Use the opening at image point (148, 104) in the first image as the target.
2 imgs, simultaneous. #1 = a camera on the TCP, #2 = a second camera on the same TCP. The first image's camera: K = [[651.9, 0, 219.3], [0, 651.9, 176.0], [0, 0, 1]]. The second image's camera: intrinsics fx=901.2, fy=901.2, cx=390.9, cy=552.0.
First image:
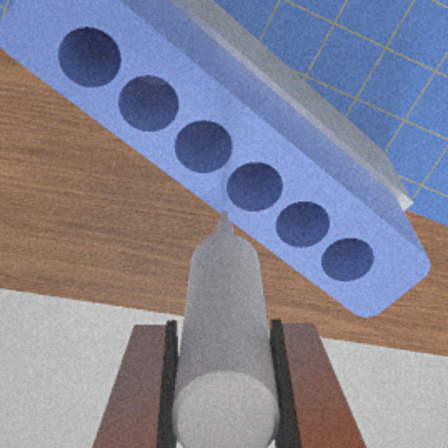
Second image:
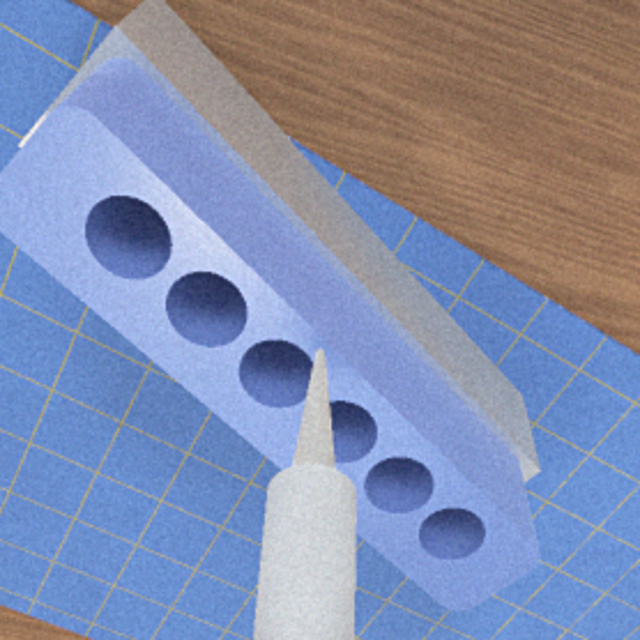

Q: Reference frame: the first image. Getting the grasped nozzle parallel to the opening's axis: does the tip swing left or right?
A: Left
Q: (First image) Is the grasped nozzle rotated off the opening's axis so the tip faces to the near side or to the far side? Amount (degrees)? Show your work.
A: If it were straight, the grasped nozzle would be seen about 31° from end-on
It's seen about 18° from end-on
Its rear end leans 31 - 18 = 13° to the near side, so its tip points to the far side
Answer: 13° to the far side
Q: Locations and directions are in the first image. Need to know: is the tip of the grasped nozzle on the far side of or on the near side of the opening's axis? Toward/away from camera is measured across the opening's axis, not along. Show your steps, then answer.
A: The first image: tip at (224, 213), opening at (148, 104)
The second image: tip at (320, 352), opening at (399, 485)
Let g be the gap along the axis, d the offset away from the first image's camera, and s the offset to the right in the first image
s ≈ 24.5 mm
In the first image it looks 27.9 mm out along the axis: 0.37 g + 0.91 d - 0.16 s = 27.9
In the second image it looks -29.9 mm out along the axis: 0.58 g - 0.79 d - 0.18 s = -29.9
Solving: g = 2.4 mm, d = 34.0 mm
Answer: Far side
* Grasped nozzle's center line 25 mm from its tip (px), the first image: (224, 241)
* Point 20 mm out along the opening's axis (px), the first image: (142, 132)
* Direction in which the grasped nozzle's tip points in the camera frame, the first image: [0.01, -0.26, 0.97]
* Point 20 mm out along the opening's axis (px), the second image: (400, 536)
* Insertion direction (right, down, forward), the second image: [-0.01, -0.64, 0.77]
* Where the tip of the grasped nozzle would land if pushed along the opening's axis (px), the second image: (320, 347)
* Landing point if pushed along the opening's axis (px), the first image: (224, 209)
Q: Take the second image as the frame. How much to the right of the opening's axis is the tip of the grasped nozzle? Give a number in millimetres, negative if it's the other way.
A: -19.2
